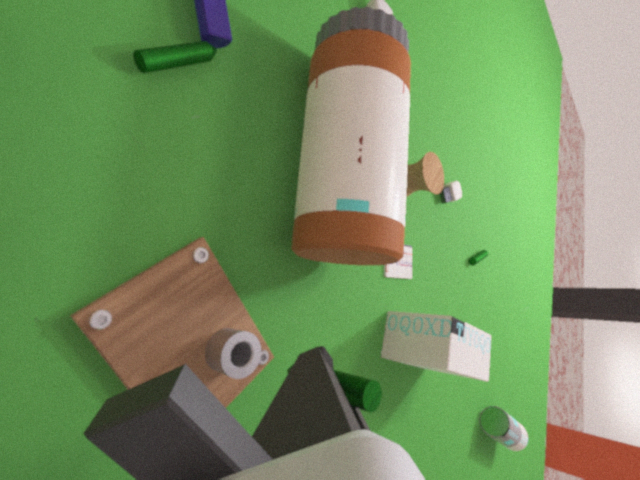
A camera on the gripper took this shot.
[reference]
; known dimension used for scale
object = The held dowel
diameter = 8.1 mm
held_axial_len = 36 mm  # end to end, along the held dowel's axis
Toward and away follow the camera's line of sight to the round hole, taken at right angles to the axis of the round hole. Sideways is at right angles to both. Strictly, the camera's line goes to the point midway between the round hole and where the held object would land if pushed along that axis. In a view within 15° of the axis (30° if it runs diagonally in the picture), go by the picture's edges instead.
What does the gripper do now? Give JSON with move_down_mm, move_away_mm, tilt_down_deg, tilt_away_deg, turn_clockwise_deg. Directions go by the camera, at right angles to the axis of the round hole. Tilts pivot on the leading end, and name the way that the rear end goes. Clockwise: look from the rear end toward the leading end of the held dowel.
{"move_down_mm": -0.5, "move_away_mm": -4.4, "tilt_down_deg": 0, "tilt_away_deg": 0, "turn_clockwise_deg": 0}
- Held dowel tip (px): (289, 370)
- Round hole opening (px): (242, 354)
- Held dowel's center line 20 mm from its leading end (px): (330, 383)
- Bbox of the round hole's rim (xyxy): [231, 342, 252, 367]
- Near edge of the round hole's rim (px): (232, 351)
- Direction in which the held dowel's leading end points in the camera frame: [-0.69, 0.08, 0.72]
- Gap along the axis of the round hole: 24 mm
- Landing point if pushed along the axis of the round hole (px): (250, 358)
